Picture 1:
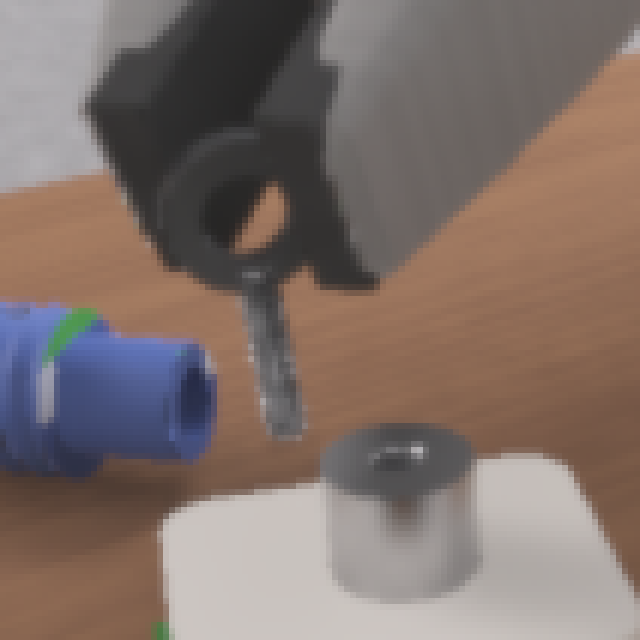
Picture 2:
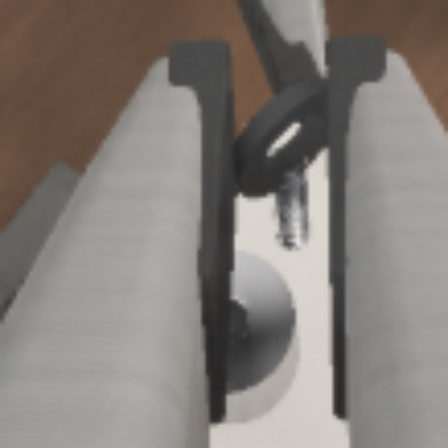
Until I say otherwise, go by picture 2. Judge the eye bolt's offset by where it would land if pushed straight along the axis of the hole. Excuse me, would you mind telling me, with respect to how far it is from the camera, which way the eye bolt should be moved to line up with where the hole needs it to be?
Nearer the camera
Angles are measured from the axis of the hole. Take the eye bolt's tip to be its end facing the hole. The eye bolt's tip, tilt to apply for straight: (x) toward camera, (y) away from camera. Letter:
y
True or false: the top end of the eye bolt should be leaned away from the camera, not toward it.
False
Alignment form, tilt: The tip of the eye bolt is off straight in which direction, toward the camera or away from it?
The tip is off straight by 5° toward the camera.
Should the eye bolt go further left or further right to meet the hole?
left
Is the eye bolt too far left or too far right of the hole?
right
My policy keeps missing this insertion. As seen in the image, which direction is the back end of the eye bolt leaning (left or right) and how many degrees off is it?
Right, 2 degrees
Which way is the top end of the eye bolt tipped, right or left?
It's tipped right.
